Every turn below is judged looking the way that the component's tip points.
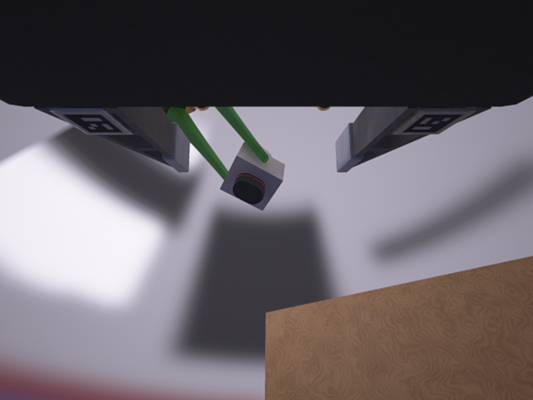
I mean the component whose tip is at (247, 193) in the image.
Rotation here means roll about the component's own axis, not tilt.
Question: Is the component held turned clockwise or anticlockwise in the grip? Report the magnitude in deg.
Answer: 3° clockwise
